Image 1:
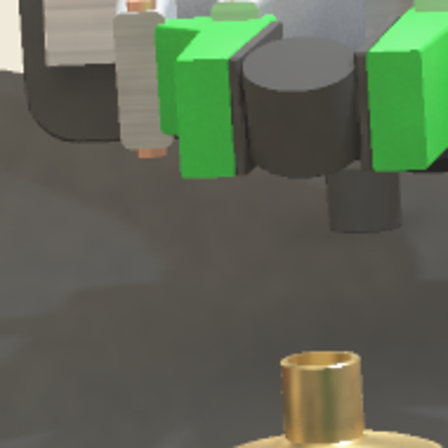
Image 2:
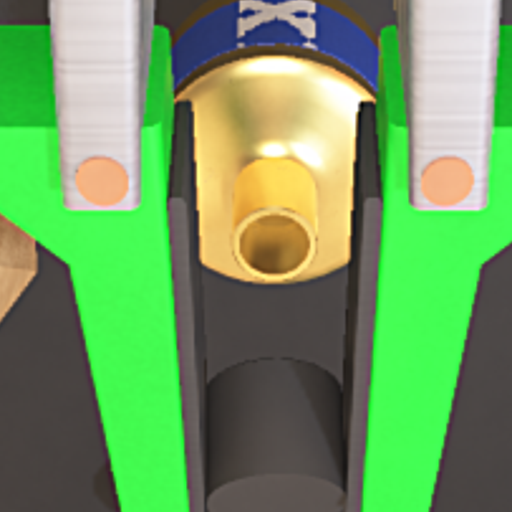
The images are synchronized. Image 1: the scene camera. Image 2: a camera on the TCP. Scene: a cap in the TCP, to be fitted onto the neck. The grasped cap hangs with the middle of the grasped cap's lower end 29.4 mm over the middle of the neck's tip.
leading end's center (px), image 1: (306,150)
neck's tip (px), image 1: (320,358)
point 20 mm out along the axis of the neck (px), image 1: (311,218)
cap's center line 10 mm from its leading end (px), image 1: (301,88)
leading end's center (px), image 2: (272,391)
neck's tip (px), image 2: (274,245)
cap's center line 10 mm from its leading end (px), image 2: (275,471)
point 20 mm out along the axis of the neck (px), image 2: (274,347)
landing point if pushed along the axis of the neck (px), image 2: (272,236)
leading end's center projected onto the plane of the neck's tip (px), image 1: (319,356)
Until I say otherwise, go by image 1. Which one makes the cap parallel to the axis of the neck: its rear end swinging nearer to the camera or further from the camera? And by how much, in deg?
further, 21°
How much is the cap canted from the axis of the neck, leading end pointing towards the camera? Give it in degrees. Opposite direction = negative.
-21
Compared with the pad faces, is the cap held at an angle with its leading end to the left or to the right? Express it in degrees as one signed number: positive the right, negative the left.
-2
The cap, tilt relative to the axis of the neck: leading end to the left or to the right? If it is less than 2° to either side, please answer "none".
none
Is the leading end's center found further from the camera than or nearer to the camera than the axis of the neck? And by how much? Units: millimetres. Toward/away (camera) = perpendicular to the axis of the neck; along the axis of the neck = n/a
further, 1.4 mm
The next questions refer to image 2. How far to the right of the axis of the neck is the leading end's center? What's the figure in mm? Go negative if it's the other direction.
-0.2
